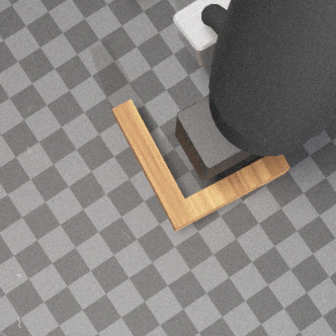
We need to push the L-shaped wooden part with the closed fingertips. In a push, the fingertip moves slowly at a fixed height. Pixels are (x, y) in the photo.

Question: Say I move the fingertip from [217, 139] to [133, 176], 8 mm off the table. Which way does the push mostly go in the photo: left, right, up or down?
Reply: left

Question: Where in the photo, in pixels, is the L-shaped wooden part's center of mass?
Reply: [189, 175]

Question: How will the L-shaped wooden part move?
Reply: It slides, and turns counterclockwise by about 10° (seen from above).
